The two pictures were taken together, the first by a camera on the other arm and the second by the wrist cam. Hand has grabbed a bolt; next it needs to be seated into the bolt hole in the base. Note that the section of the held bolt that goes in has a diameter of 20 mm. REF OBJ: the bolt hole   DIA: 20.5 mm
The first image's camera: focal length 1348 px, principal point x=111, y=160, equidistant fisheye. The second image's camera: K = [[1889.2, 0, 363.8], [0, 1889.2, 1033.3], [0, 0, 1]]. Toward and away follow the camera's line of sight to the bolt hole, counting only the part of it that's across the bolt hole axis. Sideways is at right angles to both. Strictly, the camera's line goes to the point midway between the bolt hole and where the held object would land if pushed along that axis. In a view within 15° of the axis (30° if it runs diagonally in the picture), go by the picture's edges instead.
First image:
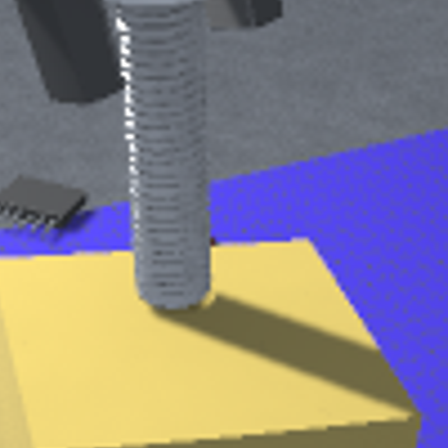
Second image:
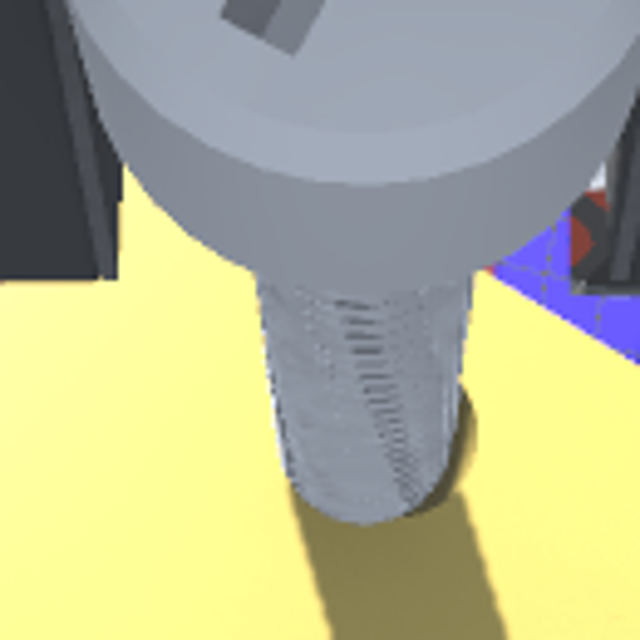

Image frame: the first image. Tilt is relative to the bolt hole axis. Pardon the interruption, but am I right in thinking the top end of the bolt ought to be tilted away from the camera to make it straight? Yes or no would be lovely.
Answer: Yes
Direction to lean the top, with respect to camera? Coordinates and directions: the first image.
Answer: Away from the camera.
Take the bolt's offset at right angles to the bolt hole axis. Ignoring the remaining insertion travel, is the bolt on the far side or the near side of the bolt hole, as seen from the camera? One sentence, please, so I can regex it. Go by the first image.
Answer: It is on the near side.
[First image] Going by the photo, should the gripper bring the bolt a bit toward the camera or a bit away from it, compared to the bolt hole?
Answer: A bit away from the camera, 4.9 mm.
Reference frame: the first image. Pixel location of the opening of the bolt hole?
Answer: x=176, y=291
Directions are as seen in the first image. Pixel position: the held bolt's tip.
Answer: x=173, y=286
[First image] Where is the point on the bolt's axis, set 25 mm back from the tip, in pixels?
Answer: x=169, y=205
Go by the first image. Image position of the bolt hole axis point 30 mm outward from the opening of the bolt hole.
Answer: x=184, y=187
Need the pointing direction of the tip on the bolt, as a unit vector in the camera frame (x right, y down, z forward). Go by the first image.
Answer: [0.06, 0.84, 0.53]
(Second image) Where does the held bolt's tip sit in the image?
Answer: x=364, y=441
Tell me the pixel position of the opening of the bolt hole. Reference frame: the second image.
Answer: x=392, y=430
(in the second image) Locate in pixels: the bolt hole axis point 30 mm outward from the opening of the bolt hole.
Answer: x=442, y=326
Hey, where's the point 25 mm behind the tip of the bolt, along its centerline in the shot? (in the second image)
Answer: x=364, y=359
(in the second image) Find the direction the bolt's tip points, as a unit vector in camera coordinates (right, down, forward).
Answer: [0.00, 0.01, 1.00]
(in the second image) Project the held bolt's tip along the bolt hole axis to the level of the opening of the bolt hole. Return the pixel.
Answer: x=358, y=453
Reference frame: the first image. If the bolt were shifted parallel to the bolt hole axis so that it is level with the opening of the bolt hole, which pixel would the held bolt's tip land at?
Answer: x=172, y=300
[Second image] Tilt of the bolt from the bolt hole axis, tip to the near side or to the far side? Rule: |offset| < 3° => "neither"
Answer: Far side
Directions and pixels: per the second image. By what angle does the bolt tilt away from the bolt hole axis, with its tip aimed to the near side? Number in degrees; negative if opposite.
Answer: -5
